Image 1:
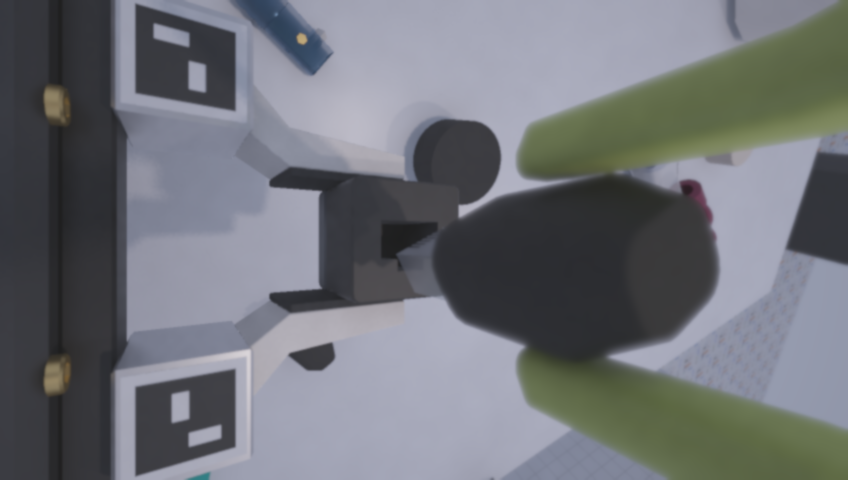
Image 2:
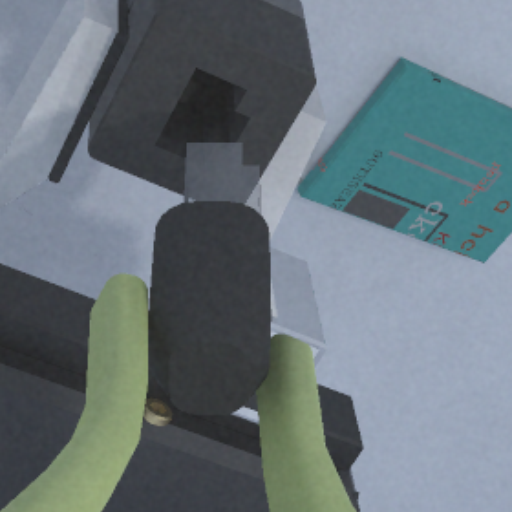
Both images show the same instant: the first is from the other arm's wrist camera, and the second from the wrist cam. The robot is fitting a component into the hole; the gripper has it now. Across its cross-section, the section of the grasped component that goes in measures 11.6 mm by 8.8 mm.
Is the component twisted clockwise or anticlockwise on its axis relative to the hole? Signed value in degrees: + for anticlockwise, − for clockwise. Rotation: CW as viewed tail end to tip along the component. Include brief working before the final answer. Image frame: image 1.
Across its tip, its midline runs from (423, 230) to (446, 279)
Matched to the hole, that would run from (434, 227) to (435, 283)
So it's rolled about 27° anticlockwise
Answer: 27
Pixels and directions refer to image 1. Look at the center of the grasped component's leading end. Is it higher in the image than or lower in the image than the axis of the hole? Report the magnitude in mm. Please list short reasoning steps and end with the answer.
Tip at (435, 255), hole at (410, 240)
Gap along the axis ≈ 11.1 mm
Pushed straight in, it lands at (402, 253)
Its miss has a component of 13.7 px toward the bottom of the picture
Scale that way ≈ 5.35 px/mm
Offset = 13.7 / 5.35 = 2.6 mm
Answer: lower, 2.6 mm
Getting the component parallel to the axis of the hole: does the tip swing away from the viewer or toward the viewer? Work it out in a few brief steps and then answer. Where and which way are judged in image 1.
Tip at (435, 255)
30 mm back along its center line: (601, 263)
If it were straight, that would be at (619, 268)
The difference has a component of 16.9 px toward the viewer
At about 6.95 px/mm, that's 16.9 / 6.95 = 2.4 mm
Its tail end leans asin(2.4 / 30) = 5° that way, so its tip points away from the viewer
Answer: toward
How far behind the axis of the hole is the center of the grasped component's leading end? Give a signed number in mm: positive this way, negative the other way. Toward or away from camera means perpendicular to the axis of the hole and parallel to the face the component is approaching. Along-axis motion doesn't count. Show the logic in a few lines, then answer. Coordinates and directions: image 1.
Image 1: tip at (435, 255), hole at (410, 240)
Image 2: tip at (214, 181), hole at (200, 118)
Let g be the gap along the axis, d the offset away from image 1's camera, and s the offset downward in image 1
s ≈ 2.6 mm
In image 1 it looks 3.8 mm out along the axis: 0.48 g + 0.88 d - 0.03 s = 3.8
In image 2 it looks 7.7 mm out along the axis: 0.48 g - 0.75 d + 0.46 s = 7.7
Solving: g = 11.0 mm, d = -1.6 mm
Answer: -1.6
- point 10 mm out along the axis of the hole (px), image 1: (440, 240)
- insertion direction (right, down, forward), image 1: [-0.51, 0.00, 0.86]
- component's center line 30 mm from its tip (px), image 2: (209, 342)
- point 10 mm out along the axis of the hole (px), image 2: (202, 158)
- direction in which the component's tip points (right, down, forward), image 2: [0.04, -0.68, 0.74]
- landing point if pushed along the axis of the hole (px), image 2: (211, 136)
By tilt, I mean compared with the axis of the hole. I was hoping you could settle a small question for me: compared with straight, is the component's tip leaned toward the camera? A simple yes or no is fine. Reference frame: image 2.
Yes
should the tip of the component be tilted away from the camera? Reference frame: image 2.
yes
